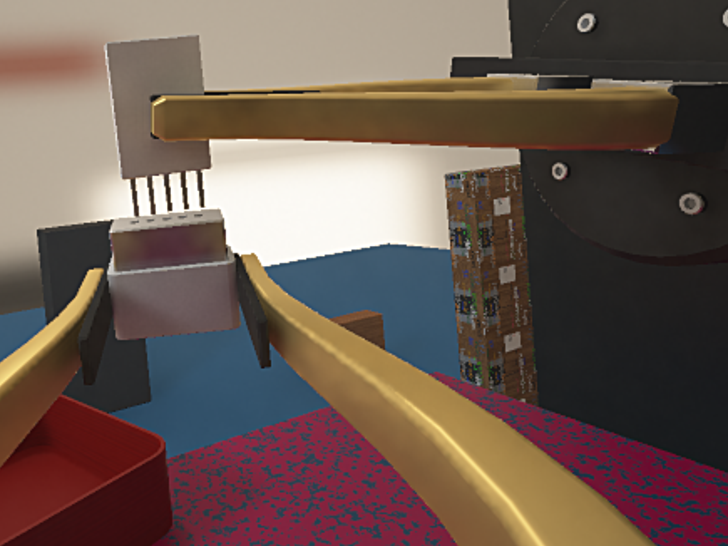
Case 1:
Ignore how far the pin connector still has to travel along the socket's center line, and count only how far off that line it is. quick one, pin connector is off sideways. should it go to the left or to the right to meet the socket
to the left
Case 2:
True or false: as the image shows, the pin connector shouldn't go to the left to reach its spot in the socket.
False
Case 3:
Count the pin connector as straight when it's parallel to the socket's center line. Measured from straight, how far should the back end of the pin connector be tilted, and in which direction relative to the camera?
3.5°, toward the camera
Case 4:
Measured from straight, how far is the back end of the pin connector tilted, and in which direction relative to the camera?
3.5°, away from the camera
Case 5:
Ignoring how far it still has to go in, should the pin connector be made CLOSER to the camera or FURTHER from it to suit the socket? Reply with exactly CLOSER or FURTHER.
FURTHER
